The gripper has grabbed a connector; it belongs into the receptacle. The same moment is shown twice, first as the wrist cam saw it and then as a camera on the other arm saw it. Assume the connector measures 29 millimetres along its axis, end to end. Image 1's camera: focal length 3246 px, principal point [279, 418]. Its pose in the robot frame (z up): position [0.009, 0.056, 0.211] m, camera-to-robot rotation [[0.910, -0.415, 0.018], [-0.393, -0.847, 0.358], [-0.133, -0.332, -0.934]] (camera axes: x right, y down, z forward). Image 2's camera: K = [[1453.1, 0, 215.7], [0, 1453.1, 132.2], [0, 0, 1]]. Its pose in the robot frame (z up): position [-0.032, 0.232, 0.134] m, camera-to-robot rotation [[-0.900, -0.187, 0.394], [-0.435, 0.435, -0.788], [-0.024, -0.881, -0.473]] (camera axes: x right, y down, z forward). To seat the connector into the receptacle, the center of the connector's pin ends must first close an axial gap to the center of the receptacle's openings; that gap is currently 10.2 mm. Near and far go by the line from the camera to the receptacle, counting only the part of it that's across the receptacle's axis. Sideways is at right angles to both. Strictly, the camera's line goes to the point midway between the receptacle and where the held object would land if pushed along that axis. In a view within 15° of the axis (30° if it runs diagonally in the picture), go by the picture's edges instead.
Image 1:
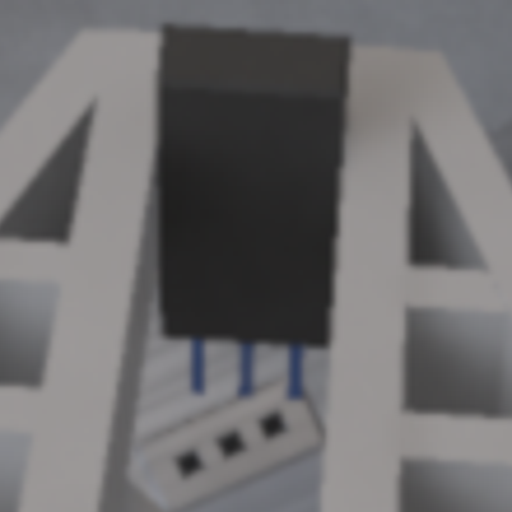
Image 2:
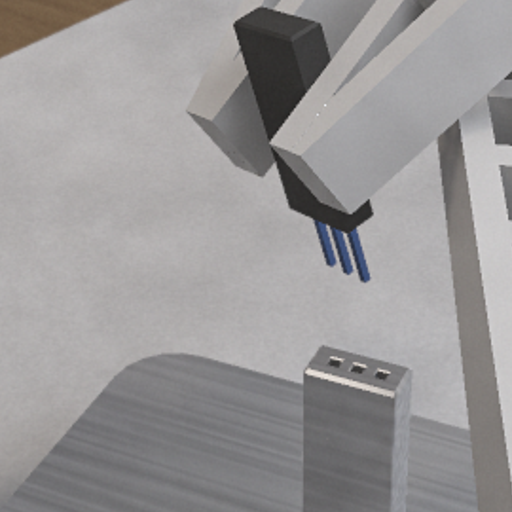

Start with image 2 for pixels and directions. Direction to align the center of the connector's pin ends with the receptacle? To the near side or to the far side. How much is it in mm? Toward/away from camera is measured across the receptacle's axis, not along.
2.1 mm to the near side

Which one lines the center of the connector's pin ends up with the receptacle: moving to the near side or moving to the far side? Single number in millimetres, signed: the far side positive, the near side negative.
-2.1

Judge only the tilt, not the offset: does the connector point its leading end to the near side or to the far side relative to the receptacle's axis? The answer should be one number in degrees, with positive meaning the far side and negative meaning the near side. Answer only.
2

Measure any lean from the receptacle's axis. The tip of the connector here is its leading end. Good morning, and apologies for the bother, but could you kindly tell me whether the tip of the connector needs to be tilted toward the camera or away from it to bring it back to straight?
Toward

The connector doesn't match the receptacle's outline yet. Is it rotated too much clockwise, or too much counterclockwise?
It's rotated too much clockwise.

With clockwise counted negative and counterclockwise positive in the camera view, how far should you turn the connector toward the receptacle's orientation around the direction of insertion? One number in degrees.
+26°

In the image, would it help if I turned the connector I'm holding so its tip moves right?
No

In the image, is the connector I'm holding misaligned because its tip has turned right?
Yes
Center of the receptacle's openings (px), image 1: [231, 443]
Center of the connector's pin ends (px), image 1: [246, 391]
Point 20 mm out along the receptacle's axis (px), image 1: [171, 312]
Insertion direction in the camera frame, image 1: [0.13, 0.33, 0.93]
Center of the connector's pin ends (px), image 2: [348, 272]
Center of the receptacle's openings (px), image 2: [357, 368]
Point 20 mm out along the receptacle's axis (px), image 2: [362, 199]
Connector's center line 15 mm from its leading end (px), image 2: [311, 146]
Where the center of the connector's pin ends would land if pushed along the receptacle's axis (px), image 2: [346, 354]
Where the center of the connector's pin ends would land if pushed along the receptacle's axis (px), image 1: [272, 454]
